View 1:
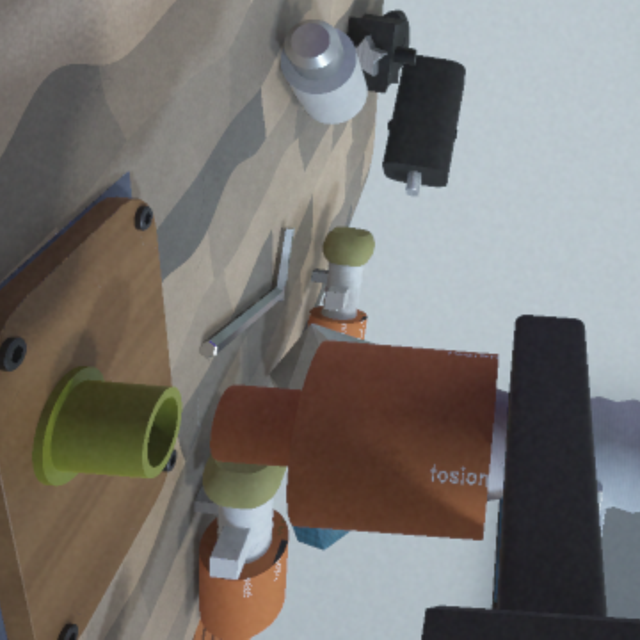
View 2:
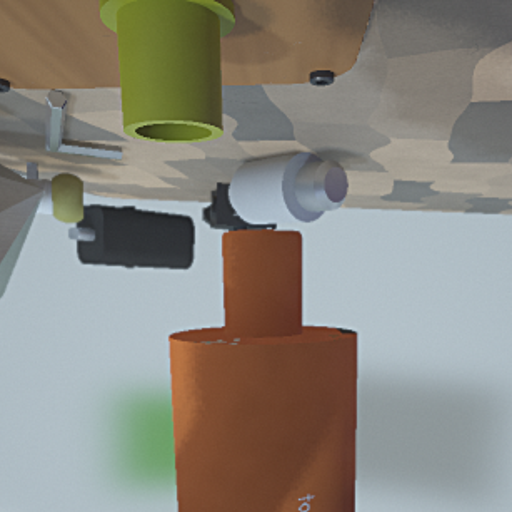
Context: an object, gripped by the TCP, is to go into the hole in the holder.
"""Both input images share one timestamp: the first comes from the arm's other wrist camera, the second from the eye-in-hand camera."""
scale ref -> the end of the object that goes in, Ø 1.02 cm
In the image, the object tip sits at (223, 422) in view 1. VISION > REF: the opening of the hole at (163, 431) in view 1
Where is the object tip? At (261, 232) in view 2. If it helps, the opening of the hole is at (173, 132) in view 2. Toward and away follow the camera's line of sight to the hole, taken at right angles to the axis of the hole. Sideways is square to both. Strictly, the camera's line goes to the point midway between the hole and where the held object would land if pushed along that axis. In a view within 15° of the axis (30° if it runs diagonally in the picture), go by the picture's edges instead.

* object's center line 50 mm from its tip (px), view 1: (570, 449)
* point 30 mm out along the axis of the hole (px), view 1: (351, 446)
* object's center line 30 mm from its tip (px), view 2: (265, 459)
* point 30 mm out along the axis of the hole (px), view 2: (184, 350)
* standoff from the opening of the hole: 14 mm
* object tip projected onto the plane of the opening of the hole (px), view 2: (259, 113)
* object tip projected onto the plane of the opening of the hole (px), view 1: (126, 414)
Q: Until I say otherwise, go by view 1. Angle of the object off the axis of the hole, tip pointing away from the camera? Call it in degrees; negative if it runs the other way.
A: 0
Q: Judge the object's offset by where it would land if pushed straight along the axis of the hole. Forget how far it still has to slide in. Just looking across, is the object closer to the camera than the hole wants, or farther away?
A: closer
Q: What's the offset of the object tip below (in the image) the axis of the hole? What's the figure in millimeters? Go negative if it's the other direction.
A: -2
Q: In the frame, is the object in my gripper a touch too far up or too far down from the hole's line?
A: up
